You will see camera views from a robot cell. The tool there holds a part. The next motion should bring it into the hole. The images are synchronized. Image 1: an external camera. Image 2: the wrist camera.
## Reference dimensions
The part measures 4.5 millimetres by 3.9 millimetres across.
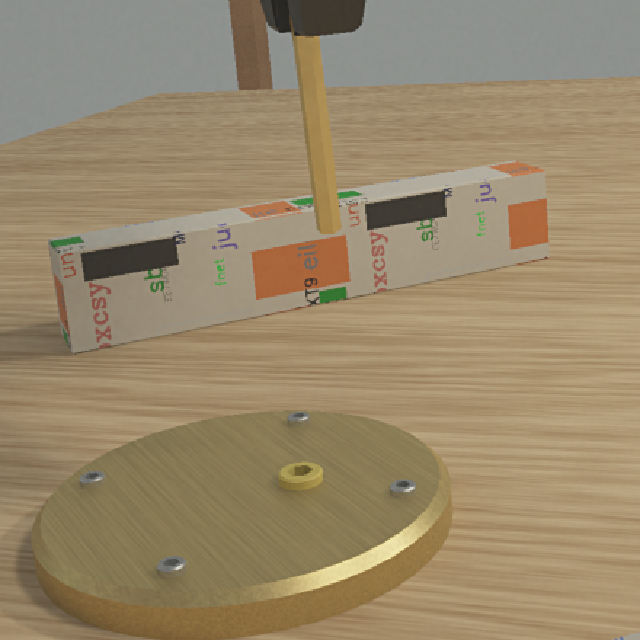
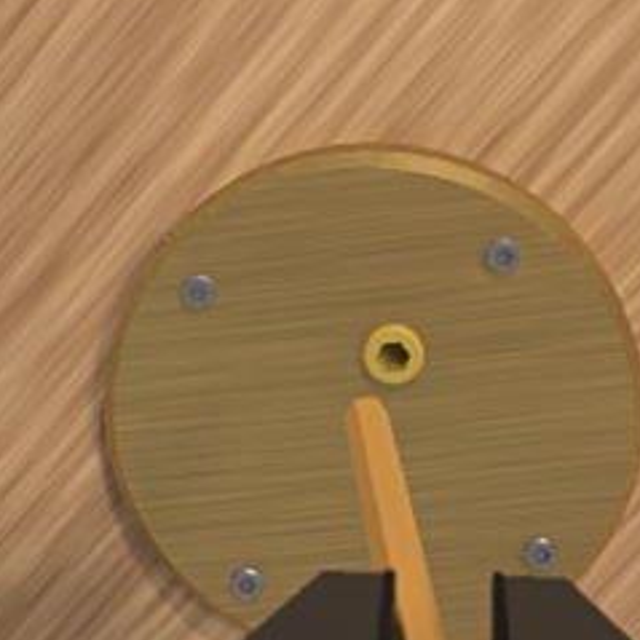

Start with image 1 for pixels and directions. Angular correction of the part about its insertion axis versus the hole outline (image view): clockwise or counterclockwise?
counterclockwise
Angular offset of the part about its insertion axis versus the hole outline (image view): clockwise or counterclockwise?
clockwise
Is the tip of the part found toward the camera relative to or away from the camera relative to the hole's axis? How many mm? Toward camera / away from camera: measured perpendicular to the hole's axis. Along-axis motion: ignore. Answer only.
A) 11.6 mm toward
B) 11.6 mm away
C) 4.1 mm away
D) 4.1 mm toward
C
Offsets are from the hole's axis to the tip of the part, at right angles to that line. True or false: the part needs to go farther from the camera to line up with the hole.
False
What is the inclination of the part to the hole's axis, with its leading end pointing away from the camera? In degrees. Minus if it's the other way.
11
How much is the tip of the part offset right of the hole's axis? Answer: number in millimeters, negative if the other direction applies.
9.5
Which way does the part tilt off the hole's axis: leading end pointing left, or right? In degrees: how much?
Right, 2°
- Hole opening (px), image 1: [299, 470]
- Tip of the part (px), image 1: [329, 230]
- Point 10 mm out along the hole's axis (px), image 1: [294, 419]
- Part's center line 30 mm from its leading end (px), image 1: [309, 68]
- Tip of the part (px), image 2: [365, 414]
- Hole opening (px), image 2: [393, 357]
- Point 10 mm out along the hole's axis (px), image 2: [389, 385]
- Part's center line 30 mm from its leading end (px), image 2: [403, 586]
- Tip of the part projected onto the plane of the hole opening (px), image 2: [385, 283]
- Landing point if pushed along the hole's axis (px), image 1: [350, 455]
